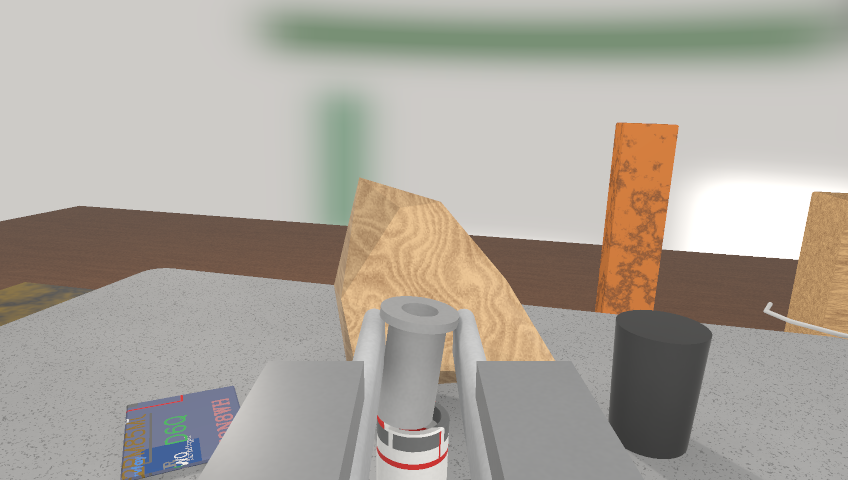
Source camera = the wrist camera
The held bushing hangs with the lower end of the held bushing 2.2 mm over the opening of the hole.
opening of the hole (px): (413, 414)
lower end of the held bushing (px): (404, 413)
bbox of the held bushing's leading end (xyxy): [376, 399, 432, 429]
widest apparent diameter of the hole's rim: 56 px
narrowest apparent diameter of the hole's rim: 31 px
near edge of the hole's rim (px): (413, 431)
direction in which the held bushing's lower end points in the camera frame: [-0.14, 0.97, 0.21]
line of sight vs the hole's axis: 58.5°
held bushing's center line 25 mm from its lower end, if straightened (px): (407, 310)
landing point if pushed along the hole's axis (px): (404, 422)
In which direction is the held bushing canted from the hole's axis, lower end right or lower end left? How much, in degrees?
left, 6.3°
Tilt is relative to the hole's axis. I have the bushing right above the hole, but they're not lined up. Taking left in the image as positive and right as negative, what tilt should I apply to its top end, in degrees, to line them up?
6.3°
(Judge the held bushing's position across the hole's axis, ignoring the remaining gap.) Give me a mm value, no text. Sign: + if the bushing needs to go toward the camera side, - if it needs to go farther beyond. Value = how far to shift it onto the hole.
-3.1
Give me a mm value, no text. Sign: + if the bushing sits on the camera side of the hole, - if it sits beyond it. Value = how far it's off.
3.1
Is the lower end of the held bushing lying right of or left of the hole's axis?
left
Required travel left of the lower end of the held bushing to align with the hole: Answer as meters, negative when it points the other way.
-0.0020
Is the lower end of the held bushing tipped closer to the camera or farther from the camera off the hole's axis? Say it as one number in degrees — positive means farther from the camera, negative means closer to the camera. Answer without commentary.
-1.0
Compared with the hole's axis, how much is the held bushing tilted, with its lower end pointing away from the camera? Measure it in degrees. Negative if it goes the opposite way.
-1.0
